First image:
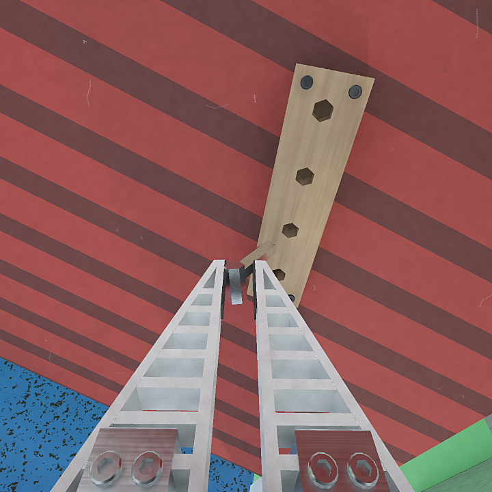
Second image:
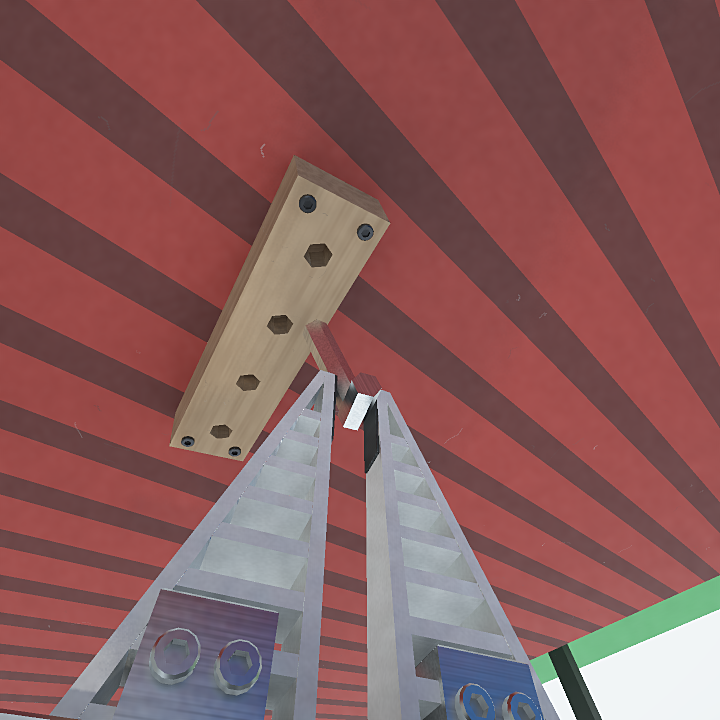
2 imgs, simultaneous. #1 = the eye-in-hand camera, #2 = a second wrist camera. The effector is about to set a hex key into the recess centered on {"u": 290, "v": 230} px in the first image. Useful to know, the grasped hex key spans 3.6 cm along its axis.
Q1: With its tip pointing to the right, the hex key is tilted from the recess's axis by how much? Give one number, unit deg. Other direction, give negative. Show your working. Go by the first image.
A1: Tip at (269, 247)
30 mm back along its center line: (237, 272)
If it were straight, that would be at (260, 284)
The difference has a component of 24.5 px to the left
At about 2.49 px/mm, that's 24.5 / 2.49 = 9.8 mm
Its rear end leans asin(9.8 / 30) = 19° that way, so its tip points to the right
=> 19
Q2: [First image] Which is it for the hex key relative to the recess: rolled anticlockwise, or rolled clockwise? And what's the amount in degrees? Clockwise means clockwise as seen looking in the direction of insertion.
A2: 17° anticlockwise
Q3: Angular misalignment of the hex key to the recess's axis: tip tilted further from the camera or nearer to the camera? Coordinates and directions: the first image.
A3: further
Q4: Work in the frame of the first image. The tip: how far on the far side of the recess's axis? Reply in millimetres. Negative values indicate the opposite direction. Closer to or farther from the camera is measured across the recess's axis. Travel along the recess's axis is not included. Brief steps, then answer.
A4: The first image: tip at (269, 247), recess at (290, 230)
The second image: tip at (313, 327), recess at (280, 324)
Let g be the gap along the axis, d the offset away from the first image's camera, and s the offset to the right in the first image
s ≈ -8.0 mm
In the first image it looks 9.5 mm out along the axis: 0.45 g + 0.89 d + 0.05 s = 9.5
In the second image it looks 1.4 mm out along the axis: 0.58 g - 0.74 d - 0.34 s = 1.4
Solving: g = 7.2 mm, d = 7.5 mm
=> 7.5
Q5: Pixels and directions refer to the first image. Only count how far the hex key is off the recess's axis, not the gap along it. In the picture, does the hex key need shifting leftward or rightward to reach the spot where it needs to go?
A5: It needs shifting rightward.
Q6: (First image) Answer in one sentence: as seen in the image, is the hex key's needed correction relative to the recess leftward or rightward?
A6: Its needed correction is rightward.
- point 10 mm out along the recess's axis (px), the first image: (288, 240)
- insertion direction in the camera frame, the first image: [0.19, -0.49, 0.85]
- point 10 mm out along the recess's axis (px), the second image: (281, 343)
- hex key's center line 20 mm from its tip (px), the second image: (338, 376)
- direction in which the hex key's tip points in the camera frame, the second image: [-0.41, -0.74, 0.54]
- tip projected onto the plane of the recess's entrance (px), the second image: (311, 314)
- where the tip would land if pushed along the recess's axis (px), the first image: (271, 240)
